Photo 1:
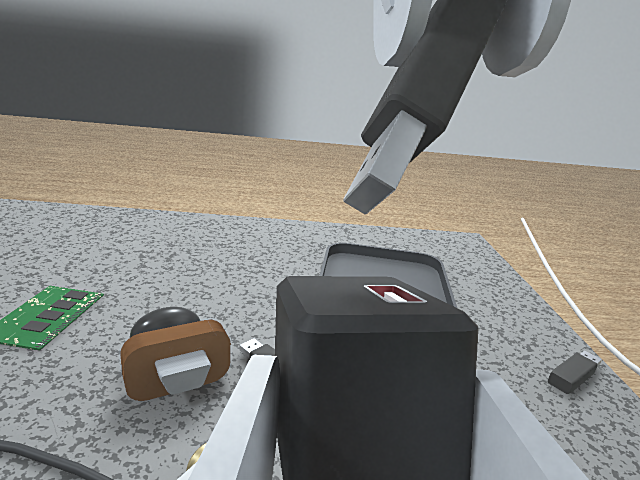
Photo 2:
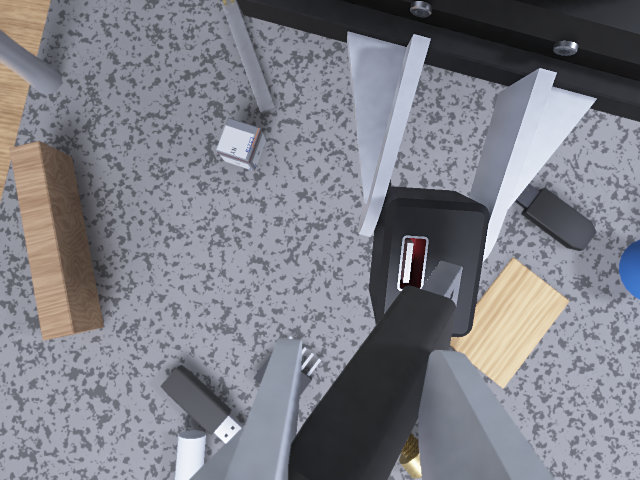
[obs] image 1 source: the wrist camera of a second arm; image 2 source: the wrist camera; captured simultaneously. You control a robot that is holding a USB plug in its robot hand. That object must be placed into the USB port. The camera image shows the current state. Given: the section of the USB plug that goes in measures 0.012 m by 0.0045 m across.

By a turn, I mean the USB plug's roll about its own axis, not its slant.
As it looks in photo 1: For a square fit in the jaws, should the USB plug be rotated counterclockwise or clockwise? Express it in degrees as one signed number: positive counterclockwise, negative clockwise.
5
